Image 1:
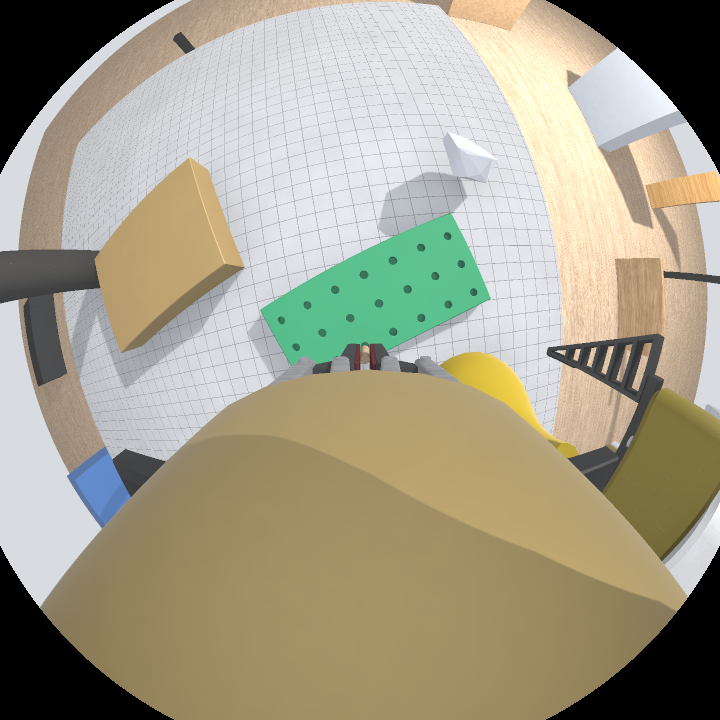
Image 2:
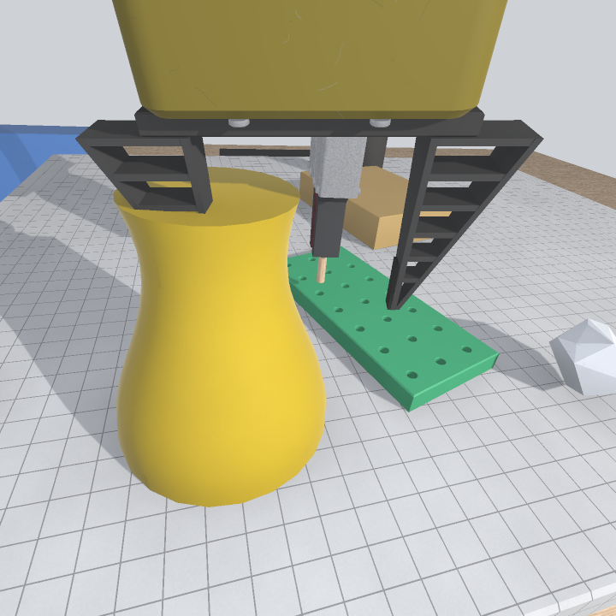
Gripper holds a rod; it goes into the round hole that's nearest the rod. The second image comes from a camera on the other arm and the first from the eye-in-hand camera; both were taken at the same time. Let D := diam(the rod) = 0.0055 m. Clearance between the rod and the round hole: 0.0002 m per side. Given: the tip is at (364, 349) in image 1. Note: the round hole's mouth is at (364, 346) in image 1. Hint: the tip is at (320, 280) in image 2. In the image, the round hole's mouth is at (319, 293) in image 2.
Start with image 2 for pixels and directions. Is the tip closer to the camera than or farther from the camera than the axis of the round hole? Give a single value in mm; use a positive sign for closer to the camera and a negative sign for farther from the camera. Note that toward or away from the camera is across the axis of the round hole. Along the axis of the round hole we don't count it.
0.0

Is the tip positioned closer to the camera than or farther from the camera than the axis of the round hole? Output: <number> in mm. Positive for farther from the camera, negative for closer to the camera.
0.0

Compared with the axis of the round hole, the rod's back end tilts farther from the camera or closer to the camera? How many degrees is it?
0 deg
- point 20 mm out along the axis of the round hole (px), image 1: (364, 352)
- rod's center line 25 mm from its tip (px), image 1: (365, 358)
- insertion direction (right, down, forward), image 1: [0.02, -0.25, 0.97]
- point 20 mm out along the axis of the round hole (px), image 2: (321, 268)
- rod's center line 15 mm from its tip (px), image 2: (322, 261)
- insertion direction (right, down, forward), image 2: [-0.07, 0.82, 0.57]
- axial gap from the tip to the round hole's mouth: 9.9 mm
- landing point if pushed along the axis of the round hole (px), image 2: (319, 293)
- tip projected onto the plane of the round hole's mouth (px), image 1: (364, 346)

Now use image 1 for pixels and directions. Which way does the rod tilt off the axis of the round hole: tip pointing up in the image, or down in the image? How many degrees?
0 deg
